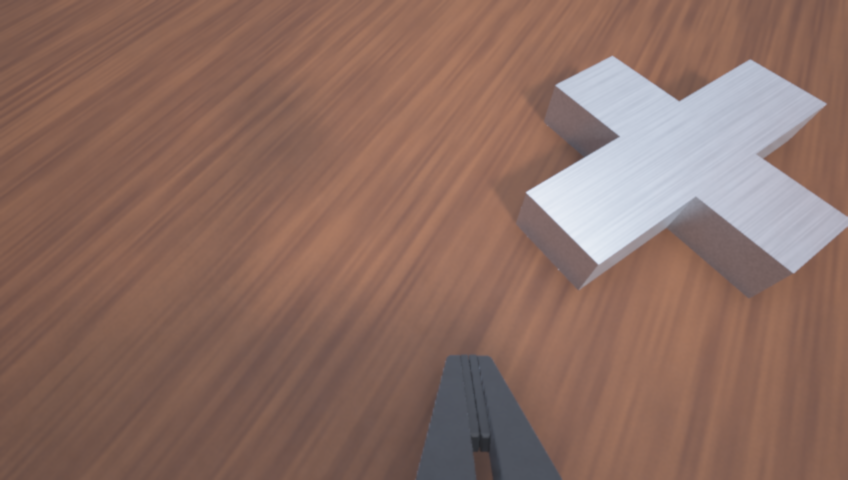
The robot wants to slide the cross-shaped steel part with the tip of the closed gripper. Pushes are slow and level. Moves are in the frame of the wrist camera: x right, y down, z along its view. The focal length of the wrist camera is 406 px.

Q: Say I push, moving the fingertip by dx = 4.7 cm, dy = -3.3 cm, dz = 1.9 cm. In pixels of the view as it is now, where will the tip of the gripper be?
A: [614, 235]

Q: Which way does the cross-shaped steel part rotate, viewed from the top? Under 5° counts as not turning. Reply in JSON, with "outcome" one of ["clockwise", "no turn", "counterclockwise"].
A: {"outcome": "no turn"}
